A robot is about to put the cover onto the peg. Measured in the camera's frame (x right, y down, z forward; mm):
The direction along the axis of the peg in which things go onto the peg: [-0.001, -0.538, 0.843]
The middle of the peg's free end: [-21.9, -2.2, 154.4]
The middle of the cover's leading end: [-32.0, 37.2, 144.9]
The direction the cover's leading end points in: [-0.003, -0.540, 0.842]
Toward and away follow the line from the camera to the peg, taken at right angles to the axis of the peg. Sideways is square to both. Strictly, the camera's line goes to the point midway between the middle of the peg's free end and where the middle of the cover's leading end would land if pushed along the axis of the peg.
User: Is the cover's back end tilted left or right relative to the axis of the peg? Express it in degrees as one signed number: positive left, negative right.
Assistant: 0
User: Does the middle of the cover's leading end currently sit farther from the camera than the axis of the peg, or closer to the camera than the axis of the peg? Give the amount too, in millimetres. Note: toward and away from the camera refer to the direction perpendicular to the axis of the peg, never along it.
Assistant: farther, 29.8 mm
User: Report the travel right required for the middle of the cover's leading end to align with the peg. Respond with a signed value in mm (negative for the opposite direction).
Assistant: 2.2
